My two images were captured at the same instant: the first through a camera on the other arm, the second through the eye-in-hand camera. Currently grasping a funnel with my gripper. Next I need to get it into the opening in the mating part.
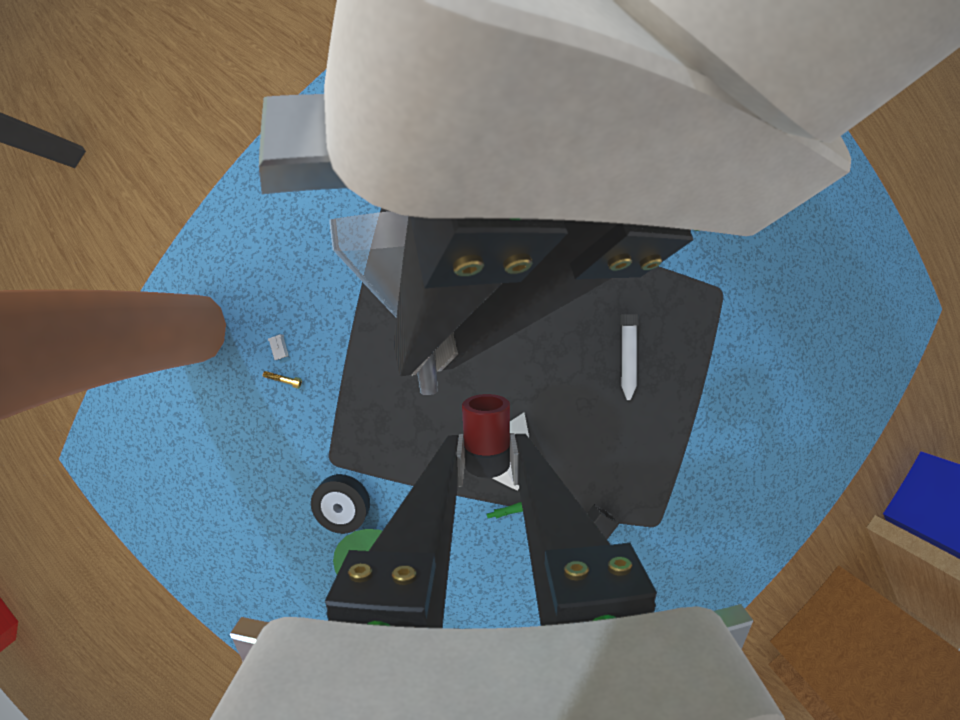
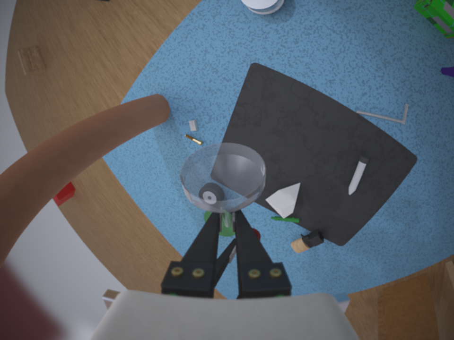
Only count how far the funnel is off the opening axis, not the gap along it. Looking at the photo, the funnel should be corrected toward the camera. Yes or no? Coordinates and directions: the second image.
Yes

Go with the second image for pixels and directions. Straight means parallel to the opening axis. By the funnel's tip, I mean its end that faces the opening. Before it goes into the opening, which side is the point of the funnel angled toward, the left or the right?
It's angled toward the right.

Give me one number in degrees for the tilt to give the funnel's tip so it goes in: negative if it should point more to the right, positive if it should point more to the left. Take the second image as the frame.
+2°

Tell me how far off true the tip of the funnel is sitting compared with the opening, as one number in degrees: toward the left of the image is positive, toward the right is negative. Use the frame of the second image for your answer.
-2°

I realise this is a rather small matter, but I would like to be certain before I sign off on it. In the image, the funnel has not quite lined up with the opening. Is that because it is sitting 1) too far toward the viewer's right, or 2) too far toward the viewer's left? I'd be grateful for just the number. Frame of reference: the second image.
2

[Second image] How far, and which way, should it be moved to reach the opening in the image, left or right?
19.0 mm right

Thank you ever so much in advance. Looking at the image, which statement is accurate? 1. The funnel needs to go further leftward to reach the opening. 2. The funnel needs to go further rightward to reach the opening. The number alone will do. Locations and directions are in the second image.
2
